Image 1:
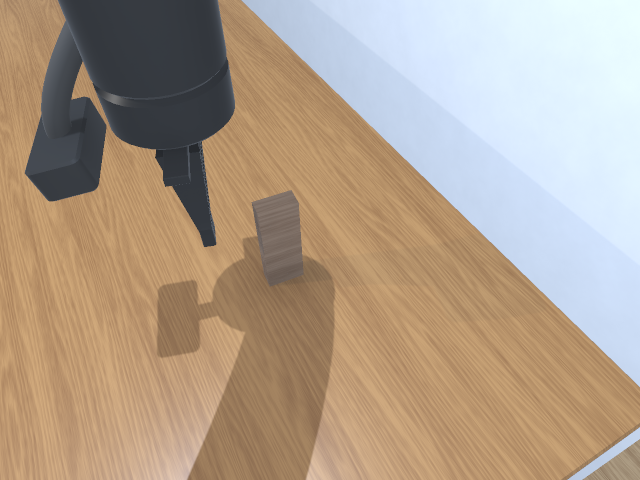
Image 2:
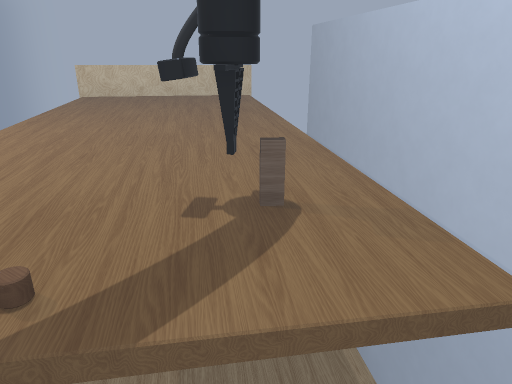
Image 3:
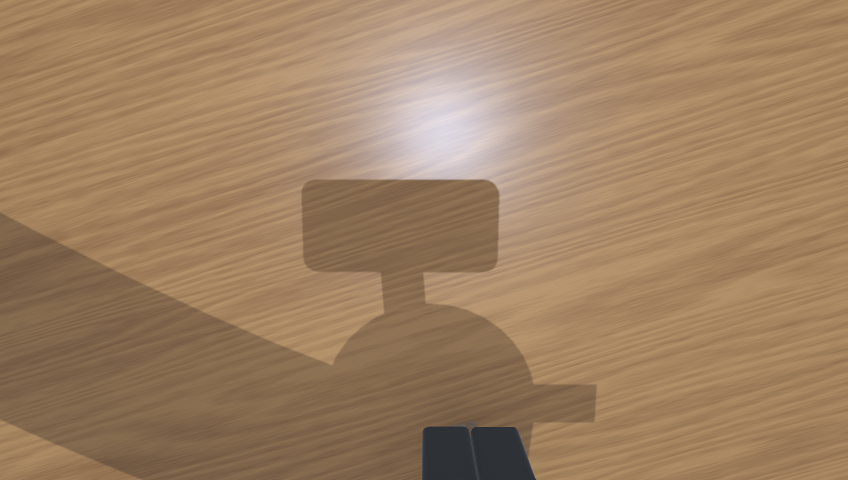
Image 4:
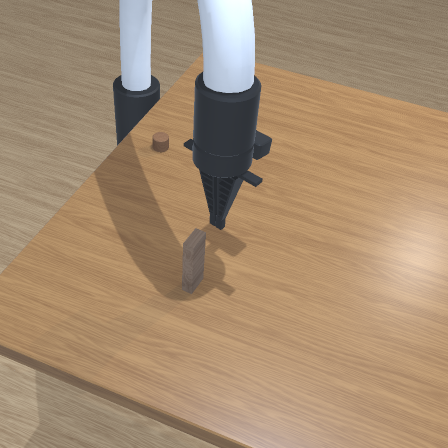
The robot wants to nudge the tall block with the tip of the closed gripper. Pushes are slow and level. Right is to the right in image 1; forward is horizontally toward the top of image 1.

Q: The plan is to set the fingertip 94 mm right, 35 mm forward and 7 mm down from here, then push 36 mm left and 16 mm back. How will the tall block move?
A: It starts to tip over.
